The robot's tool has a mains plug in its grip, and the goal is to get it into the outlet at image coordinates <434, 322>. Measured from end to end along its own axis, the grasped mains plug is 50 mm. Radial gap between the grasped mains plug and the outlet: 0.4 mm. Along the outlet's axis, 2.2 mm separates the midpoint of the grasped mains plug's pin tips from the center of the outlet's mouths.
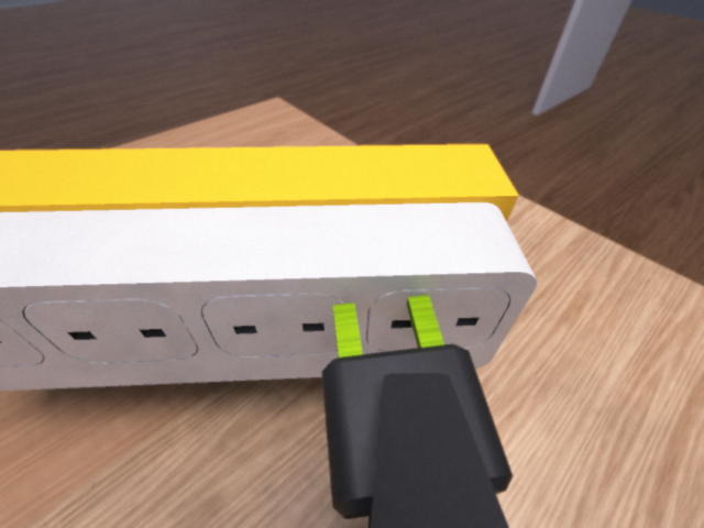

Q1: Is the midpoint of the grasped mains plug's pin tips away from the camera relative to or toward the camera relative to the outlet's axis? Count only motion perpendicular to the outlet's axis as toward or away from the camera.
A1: toward

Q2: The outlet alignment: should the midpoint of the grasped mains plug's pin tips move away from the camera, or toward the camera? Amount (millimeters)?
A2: away, 19.6 mm

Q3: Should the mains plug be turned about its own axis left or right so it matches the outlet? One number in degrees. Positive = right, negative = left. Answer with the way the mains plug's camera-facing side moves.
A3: 1

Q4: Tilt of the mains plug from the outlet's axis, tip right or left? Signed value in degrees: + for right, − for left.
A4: -3

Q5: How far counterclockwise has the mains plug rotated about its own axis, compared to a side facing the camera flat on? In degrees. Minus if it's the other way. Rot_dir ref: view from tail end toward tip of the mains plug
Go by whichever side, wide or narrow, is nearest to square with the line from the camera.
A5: -10

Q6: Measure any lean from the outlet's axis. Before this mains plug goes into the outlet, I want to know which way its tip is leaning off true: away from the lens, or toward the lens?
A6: Toward the lens

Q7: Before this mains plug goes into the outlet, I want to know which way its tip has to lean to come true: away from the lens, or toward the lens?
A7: Away from the lens

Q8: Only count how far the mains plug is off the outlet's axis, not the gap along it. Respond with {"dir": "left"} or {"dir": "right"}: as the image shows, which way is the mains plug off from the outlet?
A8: {"dir": "left"}

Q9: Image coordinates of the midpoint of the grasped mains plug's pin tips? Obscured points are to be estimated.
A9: (380, 302)

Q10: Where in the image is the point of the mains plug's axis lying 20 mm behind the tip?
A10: (394, 366)

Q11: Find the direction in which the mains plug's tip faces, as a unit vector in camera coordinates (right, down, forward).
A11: [-0.13, -0.78, 0.61]

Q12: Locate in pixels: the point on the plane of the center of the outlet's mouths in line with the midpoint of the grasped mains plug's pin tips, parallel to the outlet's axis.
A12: (379, 296)
